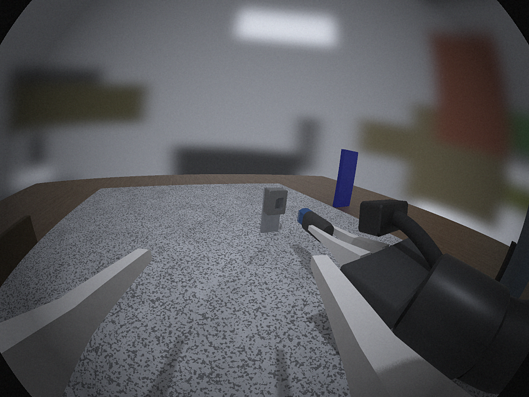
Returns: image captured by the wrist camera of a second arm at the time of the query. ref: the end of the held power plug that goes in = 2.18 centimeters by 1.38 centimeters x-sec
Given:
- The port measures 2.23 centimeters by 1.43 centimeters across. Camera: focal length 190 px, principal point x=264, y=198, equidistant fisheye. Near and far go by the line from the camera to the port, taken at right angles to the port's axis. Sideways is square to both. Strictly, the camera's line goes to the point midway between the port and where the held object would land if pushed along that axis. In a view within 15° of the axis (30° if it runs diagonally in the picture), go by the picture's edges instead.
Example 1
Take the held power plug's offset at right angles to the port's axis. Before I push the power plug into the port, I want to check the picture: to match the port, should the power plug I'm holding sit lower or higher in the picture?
lower
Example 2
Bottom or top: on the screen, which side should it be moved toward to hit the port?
bottom
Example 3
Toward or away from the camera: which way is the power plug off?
Toward the camera
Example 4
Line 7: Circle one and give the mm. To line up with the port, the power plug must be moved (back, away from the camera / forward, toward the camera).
Back, away from the camera, 3 mm
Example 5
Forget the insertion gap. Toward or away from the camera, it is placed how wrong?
Too much toward the camera
